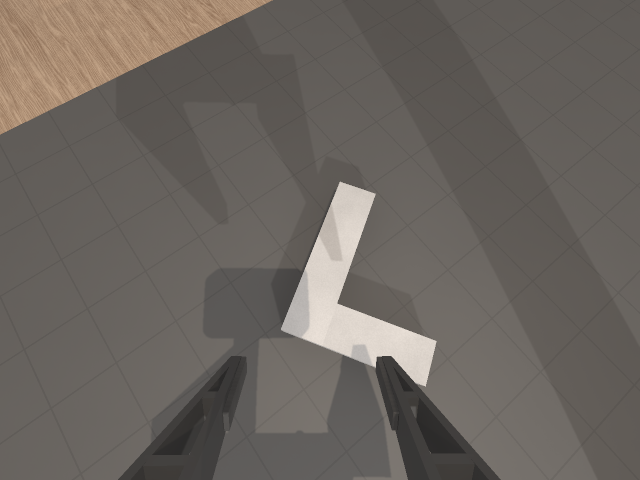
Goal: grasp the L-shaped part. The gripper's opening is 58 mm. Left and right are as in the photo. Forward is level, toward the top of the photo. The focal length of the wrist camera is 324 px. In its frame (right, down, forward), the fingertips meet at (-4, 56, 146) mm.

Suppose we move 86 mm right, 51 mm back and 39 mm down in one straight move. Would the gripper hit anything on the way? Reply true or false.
false
